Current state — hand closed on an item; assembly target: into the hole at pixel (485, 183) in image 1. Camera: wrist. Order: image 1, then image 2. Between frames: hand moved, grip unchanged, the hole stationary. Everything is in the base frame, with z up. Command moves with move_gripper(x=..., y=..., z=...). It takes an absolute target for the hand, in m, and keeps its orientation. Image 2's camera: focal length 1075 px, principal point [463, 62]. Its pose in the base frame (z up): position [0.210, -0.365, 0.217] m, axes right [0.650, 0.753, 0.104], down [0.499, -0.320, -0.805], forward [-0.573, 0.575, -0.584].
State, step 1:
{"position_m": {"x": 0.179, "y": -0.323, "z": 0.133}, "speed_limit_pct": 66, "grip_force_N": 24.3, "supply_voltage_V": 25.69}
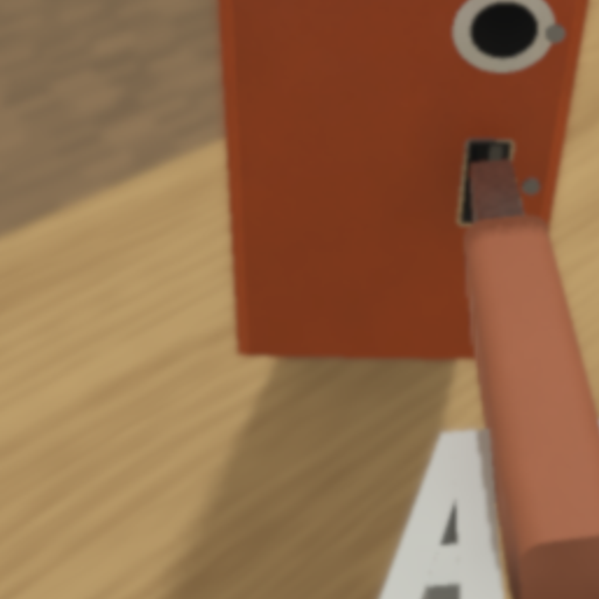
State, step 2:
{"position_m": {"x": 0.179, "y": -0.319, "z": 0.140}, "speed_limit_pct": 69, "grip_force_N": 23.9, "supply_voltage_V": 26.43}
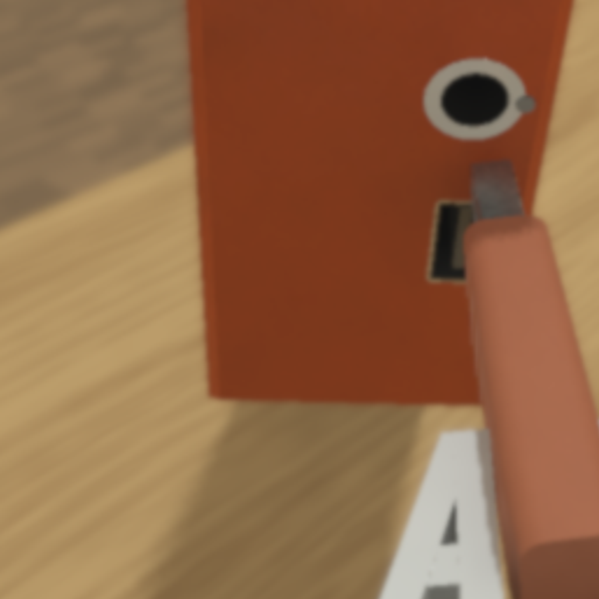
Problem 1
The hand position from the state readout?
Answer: {"x": 0.179, "y": -0.319, "z": 0.140}
